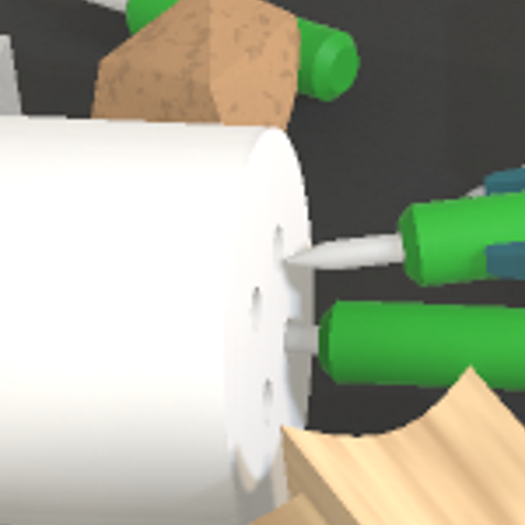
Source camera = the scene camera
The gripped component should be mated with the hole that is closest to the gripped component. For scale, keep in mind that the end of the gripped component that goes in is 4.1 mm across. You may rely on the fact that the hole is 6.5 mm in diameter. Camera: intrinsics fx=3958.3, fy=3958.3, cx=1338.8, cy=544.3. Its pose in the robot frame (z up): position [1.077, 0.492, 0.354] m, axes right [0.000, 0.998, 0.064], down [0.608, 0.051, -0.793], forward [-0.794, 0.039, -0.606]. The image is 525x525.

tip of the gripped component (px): [284, 261]
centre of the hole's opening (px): [278, 248]
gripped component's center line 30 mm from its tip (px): [496, 236]
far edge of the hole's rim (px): [282, 248]
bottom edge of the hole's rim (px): [277, 271]
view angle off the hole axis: 78.0°
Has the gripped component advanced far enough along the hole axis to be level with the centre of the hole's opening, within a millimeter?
yes
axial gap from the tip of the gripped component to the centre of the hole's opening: 0 mm
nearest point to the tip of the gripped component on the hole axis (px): [281, 248]
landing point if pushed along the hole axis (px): [280, 261]
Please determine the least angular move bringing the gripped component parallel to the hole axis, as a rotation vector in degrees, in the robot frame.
[0, 0, -17]
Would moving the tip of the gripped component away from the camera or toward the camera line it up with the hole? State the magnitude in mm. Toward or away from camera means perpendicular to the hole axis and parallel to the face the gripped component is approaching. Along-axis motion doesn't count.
Unclear from this view: somewhere between 7 mm toward and 3 mm away. A closer look or another angle would help.
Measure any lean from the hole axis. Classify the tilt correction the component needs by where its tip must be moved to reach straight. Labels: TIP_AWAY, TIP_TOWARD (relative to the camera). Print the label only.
TIP_AWAY
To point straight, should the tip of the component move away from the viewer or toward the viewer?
away
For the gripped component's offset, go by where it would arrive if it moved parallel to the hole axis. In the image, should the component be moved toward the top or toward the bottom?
Top
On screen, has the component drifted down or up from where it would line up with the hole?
Down
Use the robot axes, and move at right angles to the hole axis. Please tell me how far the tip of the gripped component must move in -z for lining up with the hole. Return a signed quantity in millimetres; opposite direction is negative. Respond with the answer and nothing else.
-3
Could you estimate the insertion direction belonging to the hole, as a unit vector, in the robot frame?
[0.02, -1.00, 0.00]
